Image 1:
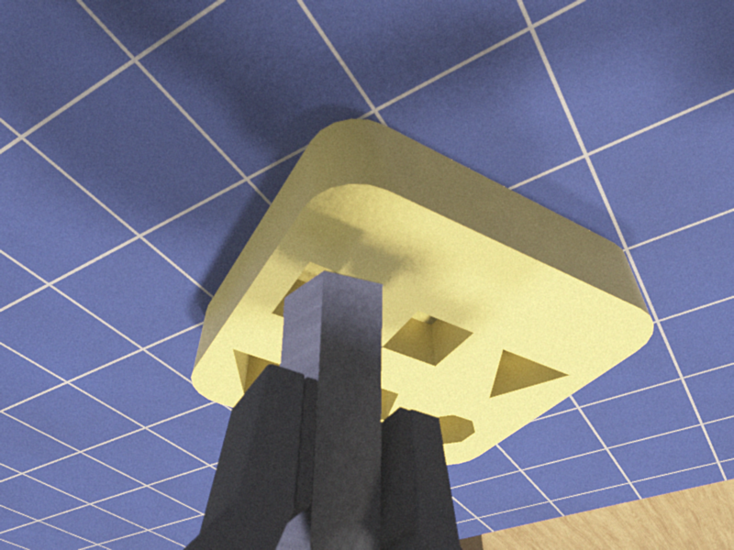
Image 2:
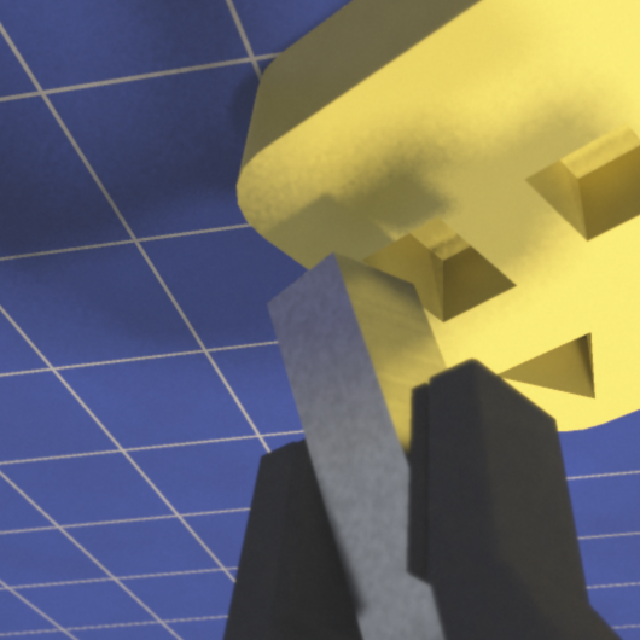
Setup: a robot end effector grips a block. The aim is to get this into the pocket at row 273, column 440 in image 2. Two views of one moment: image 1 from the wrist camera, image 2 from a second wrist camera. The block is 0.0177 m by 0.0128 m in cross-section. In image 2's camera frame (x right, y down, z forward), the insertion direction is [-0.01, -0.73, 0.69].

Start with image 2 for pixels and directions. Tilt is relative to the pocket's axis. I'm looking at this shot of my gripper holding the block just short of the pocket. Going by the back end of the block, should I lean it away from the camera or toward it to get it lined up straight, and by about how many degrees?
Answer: Toward the camera, 8°
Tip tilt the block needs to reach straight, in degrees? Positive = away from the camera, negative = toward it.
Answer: +8°
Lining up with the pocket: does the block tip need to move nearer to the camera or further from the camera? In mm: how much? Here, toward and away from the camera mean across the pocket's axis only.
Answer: further, 9 mm
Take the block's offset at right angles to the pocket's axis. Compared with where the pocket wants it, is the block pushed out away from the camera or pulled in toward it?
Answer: Pulled in
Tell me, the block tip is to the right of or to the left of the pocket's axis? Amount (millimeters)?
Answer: left, 14 mm
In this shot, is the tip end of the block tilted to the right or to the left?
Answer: It's tilted to the left.
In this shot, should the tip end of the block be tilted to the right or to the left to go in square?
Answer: It should be tilted to the right.
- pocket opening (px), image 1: [319, 299]
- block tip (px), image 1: [332, 289]
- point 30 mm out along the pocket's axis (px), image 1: [312, 414]
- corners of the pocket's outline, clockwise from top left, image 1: [309, 261], [370, 285], [328, 333], [271, 313]
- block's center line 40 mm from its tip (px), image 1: [323, 502]
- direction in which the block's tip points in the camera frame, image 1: [0.02, -0.93, 0.37]
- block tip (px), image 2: [342, 291]
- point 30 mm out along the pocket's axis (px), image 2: [440, 441]
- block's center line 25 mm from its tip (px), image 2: [397, 451]
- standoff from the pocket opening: 12 mm
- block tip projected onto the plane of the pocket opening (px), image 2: [347, 231]
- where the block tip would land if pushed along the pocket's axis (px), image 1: [334, 249]
